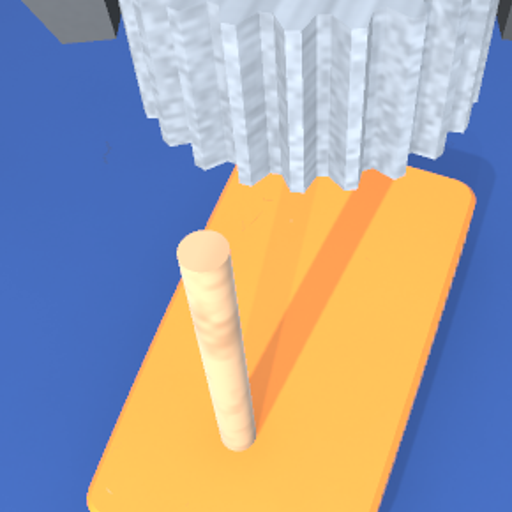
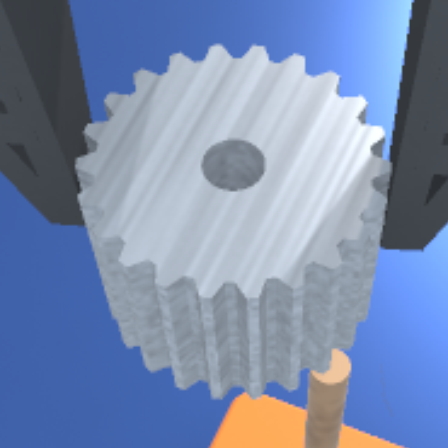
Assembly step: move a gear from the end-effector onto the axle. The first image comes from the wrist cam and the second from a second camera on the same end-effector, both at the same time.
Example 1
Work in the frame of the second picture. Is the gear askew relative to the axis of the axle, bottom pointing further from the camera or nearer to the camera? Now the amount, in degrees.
0°
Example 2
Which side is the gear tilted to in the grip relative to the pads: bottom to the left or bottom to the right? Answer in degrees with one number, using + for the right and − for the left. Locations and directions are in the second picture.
0
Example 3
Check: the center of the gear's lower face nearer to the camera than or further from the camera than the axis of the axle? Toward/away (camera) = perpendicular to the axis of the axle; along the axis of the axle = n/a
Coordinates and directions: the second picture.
nearer
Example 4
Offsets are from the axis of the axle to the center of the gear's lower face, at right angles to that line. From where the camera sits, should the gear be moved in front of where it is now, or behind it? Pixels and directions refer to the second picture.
behind
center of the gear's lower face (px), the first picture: (309, 68)
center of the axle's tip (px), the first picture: (203, 250)
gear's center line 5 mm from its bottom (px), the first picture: (308, 26)
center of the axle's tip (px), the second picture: (330, 365)
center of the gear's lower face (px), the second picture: (240, 283)
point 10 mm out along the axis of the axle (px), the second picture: (335, 320)
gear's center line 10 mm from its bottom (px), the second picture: (236, 217)
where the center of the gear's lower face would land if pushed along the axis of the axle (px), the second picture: (245, 388)
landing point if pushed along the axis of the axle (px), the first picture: (310, 215)
